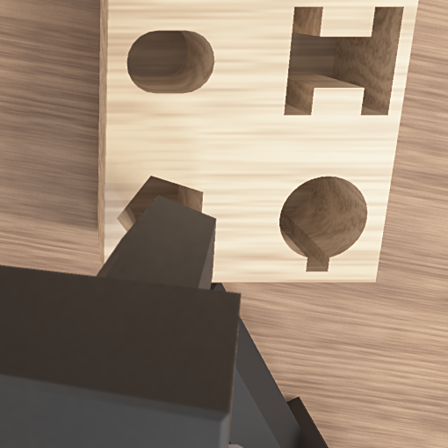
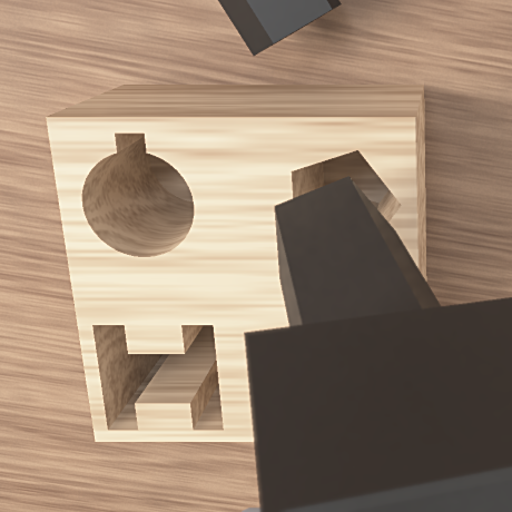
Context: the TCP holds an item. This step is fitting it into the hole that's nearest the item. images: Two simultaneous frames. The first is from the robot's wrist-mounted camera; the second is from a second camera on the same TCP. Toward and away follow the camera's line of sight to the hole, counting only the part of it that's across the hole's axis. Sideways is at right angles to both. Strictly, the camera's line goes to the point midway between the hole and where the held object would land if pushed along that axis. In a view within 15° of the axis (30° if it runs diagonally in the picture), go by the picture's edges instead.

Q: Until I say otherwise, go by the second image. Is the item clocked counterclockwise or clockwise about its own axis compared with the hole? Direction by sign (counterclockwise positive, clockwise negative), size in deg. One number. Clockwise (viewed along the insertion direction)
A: 0

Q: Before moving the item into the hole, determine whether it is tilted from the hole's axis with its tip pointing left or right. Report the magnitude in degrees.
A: Left, 16°

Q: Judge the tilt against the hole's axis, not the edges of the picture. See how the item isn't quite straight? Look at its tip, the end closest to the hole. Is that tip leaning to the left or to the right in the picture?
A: Left
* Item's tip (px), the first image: (171, 243)
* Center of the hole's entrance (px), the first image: (163, 218)
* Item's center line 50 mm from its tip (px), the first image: (149, 295)
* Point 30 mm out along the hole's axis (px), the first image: (174, 244)
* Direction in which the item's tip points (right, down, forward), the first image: [0.29, -0.25, 0.93]
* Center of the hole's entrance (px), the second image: (341, 205)
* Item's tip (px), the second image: (331, 237)
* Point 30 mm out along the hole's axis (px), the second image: (327, 236)
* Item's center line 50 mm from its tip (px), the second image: (360, 312)
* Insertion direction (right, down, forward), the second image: [0.00, -0.29, 0.96]
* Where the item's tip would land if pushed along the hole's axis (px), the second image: (344, 205)
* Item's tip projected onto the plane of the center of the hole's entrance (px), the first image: (161, 217)
